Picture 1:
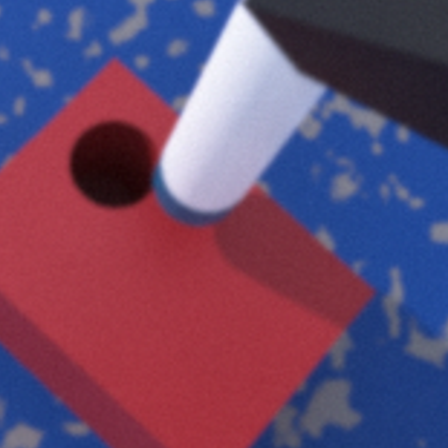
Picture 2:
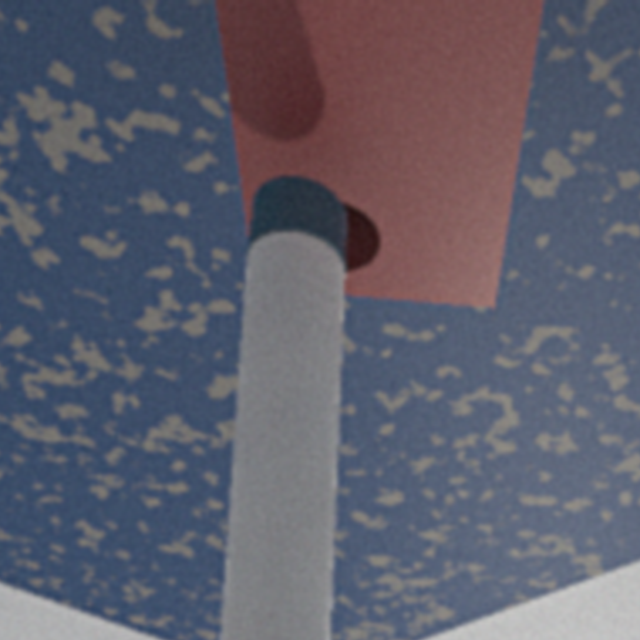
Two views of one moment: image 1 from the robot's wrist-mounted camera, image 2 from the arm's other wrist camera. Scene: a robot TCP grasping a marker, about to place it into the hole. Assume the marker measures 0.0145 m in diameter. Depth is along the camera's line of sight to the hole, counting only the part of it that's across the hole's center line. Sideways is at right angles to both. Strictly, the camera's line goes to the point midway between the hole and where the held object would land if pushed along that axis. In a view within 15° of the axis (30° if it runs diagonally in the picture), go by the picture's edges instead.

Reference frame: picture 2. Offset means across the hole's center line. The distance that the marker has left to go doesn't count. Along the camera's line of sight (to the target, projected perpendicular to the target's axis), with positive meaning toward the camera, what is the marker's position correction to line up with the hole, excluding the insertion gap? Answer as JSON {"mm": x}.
{"mm": -12.5}

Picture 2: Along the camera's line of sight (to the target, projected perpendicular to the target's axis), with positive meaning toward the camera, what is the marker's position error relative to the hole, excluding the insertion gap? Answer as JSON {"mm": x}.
{"mm": 12.5}

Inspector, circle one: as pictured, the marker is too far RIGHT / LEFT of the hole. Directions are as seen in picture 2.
Left

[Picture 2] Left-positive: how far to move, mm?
-5.7 mm
